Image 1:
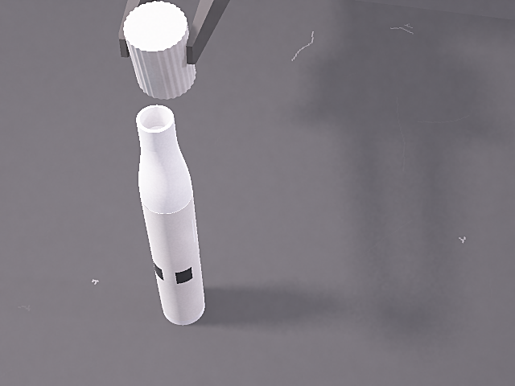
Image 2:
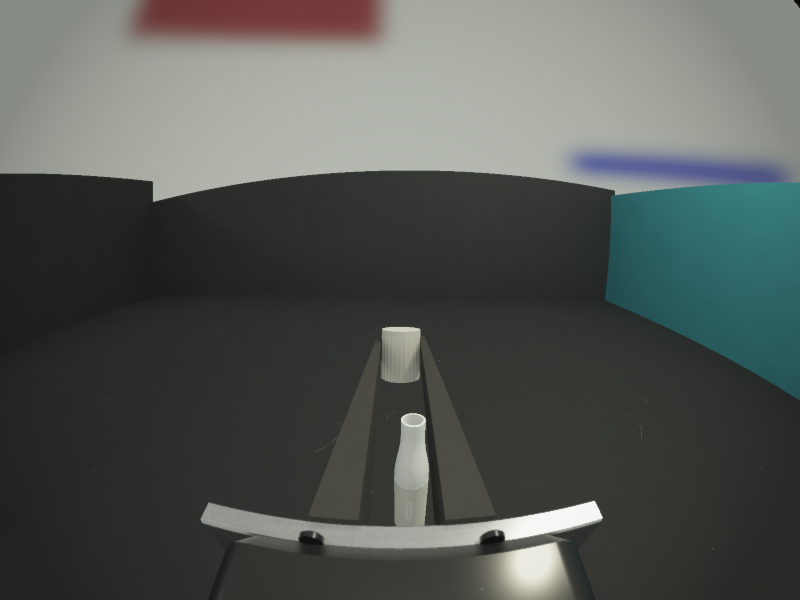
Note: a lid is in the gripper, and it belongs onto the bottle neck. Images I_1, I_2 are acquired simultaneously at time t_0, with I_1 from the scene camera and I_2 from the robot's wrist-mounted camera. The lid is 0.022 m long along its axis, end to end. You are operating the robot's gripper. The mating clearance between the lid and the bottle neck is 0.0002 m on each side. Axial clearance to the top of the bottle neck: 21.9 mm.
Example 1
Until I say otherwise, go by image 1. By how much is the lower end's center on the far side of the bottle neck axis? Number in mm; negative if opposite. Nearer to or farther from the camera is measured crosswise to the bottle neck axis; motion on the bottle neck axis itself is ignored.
-4
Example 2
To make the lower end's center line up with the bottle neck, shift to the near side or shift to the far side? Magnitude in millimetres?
4 mm to the far side
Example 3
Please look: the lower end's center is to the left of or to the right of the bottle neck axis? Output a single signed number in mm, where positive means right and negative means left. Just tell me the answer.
+5
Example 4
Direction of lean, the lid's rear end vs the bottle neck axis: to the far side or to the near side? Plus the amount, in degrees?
9.3° to the near side
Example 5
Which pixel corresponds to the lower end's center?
(166, 75)
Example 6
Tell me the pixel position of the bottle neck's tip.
(155, 118)
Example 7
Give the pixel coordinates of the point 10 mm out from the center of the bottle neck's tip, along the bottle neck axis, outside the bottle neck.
(151, 96)
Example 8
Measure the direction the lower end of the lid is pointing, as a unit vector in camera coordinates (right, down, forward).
[0.03, 0.46, 0.89]
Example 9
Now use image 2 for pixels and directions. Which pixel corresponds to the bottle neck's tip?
(413, 419)
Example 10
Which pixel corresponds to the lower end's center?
(400, 377)
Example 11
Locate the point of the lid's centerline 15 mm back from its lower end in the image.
(400, 345)
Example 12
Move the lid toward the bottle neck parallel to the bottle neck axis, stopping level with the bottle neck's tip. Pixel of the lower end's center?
(400, 417)
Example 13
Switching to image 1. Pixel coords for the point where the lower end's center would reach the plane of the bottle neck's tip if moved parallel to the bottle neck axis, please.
(173, 125)
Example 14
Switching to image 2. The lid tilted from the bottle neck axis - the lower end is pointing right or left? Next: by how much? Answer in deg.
0.3° left
